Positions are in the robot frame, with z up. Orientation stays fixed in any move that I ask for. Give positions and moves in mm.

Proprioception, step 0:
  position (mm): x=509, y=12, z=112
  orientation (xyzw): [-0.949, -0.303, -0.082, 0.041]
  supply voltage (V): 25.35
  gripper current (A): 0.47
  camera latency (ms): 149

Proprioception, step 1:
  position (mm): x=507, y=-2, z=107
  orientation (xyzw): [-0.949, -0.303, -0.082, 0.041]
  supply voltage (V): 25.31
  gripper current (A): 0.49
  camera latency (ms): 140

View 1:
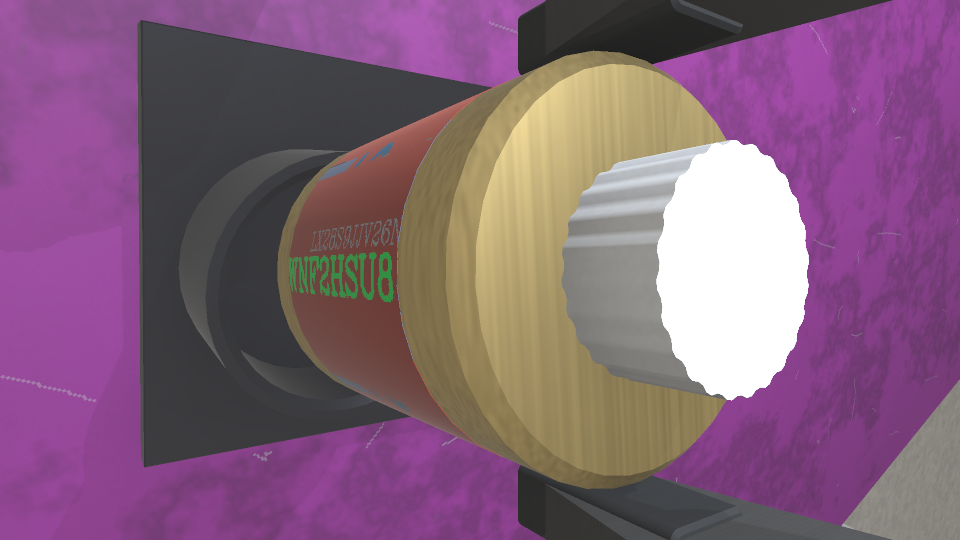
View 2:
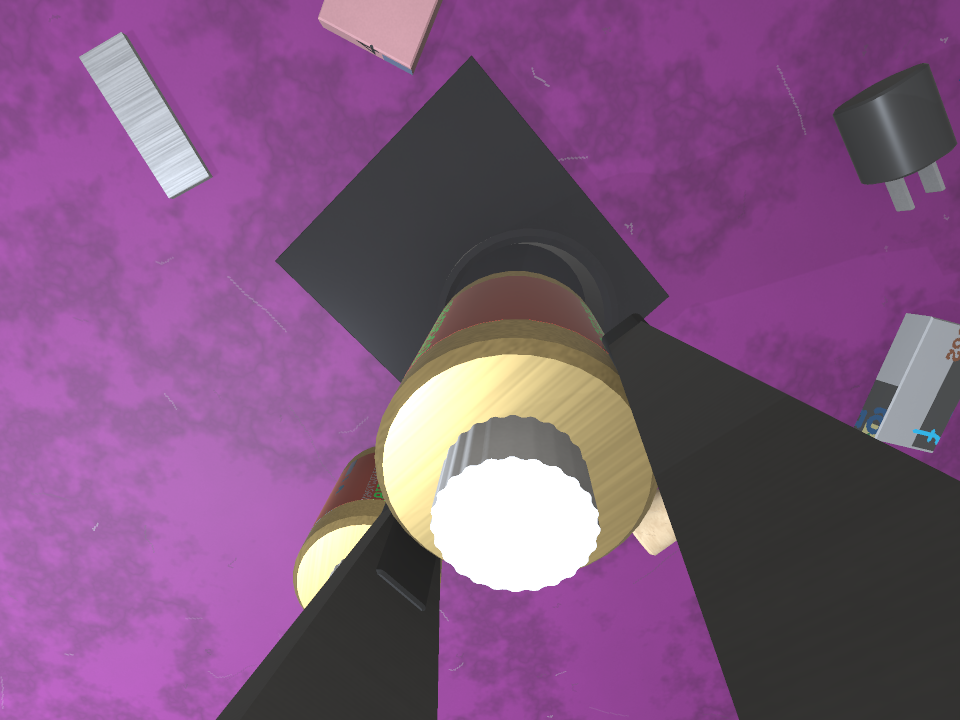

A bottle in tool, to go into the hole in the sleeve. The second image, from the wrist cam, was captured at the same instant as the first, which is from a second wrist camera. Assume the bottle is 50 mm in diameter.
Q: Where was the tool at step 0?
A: x=509, y=12, z=112
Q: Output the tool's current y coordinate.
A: -2
